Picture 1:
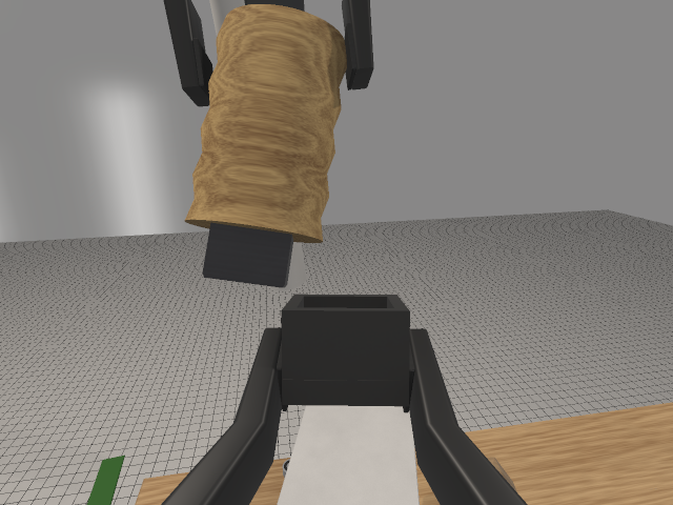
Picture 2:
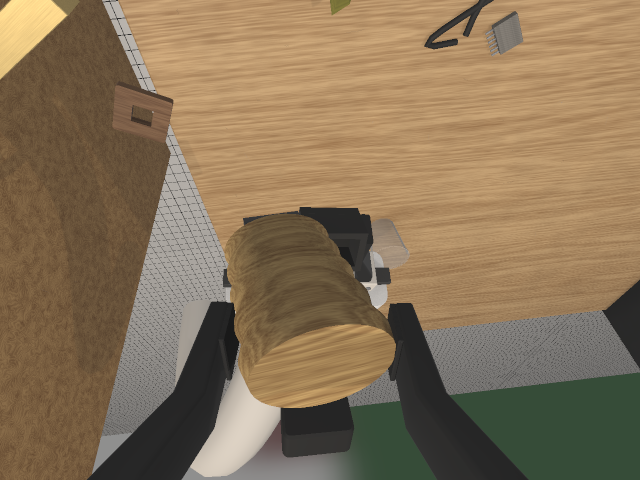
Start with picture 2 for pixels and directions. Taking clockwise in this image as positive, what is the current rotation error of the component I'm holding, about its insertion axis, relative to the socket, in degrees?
-5°
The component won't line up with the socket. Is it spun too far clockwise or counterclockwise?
It's spun 5° too far counterclockwise.
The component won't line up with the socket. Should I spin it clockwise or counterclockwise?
Spin it 5° clockwise.
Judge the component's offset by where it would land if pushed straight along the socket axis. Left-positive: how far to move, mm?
-27 mm
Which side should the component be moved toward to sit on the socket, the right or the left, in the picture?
right
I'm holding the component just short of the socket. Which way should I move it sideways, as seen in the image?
Right.
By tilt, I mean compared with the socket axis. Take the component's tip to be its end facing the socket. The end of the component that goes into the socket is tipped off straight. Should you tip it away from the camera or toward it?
toward
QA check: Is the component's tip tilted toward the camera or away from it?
The tip is tilted 7° away from the camera.
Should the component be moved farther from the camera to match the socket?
Yes
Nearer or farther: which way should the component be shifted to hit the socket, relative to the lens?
Farther
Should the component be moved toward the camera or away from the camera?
away from the camera
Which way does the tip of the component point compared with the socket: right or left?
Left
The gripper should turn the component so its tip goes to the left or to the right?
So the tip goes to the right.
